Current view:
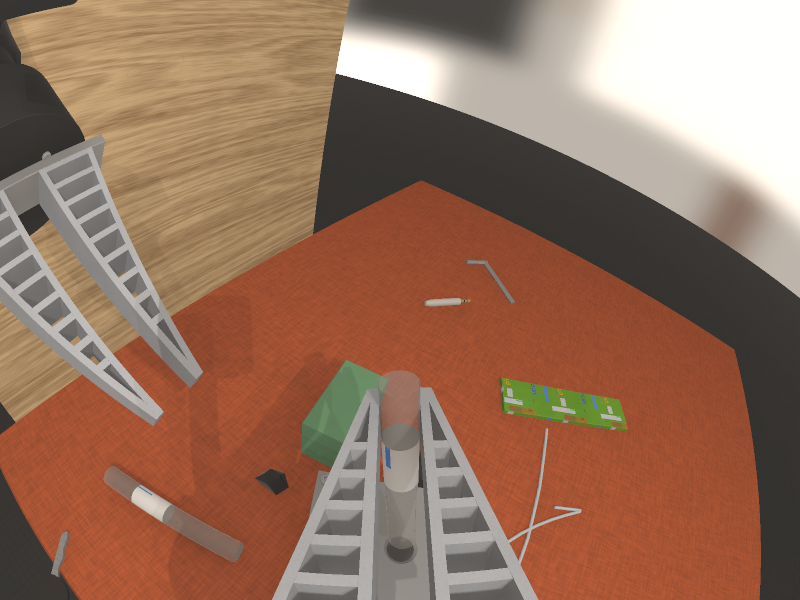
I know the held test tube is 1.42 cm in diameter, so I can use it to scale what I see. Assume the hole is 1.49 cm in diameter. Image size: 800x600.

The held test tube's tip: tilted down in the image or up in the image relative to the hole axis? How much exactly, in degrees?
down, 12 degrees
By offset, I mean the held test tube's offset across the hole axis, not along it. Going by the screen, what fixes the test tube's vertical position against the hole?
Bring it lower
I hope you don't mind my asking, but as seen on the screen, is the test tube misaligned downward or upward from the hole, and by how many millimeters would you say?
Upward, 2.3 mm
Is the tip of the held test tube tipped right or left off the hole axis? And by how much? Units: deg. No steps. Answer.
right, 13 degrees
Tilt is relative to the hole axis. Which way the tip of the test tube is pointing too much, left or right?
It points too much to the right.
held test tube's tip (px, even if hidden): (402, 538)
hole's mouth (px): (400, 548)
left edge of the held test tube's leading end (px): (389, 538)
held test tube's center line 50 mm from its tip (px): (401, 481)
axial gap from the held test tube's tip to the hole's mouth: 1.25 cm
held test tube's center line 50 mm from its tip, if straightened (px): (429, 504)
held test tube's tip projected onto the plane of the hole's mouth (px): (397, 544)
